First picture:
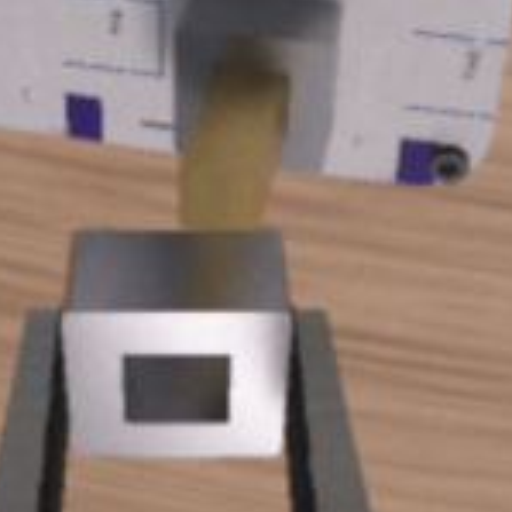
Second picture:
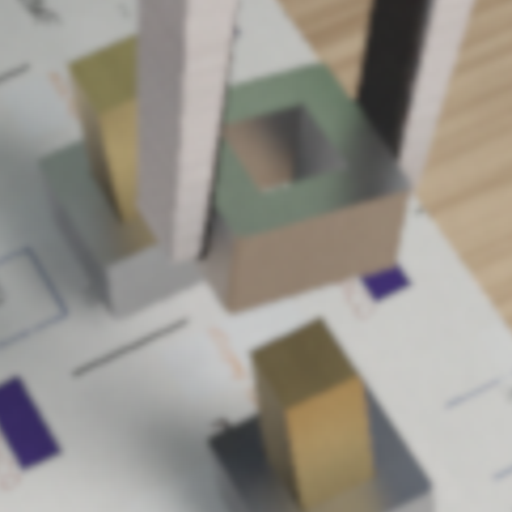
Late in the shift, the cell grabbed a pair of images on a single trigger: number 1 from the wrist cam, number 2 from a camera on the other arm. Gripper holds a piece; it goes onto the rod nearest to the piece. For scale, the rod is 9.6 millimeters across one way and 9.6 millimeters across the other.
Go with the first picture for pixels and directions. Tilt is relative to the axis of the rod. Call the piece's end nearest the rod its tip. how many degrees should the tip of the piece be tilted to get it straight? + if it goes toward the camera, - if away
+3.7°
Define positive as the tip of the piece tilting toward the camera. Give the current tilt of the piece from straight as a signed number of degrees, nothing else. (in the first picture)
-3.7
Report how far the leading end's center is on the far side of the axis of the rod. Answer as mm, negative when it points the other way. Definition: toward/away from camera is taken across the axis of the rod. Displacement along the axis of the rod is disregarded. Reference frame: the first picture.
-3.6
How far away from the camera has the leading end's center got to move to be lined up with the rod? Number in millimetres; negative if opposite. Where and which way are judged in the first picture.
3.6
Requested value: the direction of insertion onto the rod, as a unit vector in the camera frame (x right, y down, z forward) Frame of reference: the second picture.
[0.04, 0.56, 0.83]
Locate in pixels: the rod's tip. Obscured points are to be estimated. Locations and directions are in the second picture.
[304, 362]
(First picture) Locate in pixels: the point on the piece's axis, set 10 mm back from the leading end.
[176, 376]
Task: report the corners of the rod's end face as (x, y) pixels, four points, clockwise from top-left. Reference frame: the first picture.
[178, 164], [260, 176], [256, 238], [178, 227]
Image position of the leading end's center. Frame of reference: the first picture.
[176, 303]
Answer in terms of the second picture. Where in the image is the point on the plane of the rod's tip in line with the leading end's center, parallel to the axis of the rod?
[289, 339]
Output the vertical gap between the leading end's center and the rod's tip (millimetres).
20.9
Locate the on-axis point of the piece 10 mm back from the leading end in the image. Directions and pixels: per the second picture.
[280, 158]
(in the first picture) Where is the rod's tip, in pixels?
[218, 202]
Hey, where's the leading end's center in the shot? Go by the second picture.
[271, 226]
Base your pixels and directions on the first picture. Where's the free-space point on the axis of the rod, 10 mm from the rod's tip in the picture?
[199, 259]
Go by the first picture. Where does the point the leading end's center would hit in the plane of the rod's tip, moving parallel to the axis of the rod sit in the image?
[218, 178]
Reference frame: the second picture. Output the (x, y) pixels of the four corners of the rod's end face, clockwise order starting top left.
[247, 350], [322, 315], [361, 374], [286, 411]
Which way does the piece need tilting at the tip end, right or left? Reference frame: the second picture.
Right
